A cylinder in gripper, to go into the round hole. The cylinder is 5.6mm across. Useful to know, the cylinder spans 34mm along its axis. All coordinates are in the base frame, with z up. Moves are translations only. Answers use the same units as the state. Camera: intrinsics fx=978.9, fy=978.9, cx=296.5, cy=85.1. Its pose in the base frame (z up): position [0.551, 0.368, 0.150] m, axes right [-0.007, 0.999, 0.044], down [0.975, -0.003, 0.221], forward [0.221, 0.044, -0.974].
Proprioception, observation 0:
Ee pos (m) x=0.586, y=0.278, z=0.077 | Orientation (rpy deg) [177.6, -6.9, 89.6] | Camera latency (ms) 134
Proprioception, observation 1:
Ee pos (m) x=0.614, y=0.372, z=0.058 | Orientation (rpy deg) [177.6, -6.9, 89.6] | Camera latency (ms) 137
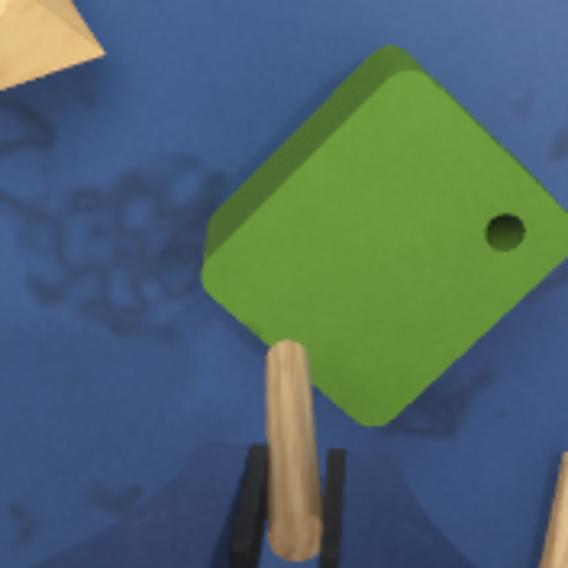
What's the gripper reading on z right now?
0.058 m

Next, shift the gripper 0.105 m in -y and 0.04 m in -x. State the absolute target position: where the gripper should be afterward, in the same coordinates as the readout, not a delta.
x=0.574, y=0.267, z=0.058

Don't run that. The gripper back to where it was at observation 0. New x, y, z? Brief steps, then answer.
Now at x=0.614, y=0.372, z=0.058
Move by x=-0.028, y=-0.094, z=0.019
x: 0.614 - 0.028 = 0.586
y: 0.372 - 0.094 = 0.278
z: 0.058 + 0.019 = 0.077
=> x=0.586, y=0.278, z=0.077
